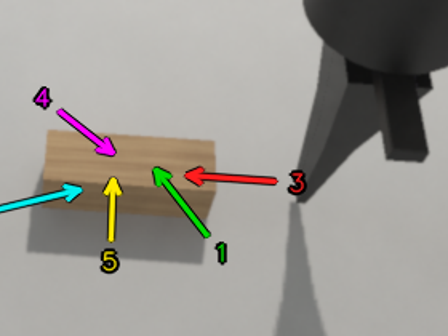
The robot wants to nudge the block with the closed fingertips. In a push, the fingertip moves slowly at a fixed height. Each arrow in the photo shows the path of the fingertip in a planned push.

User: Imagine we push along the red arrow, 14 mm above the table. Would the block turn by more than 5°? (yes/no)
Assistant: no
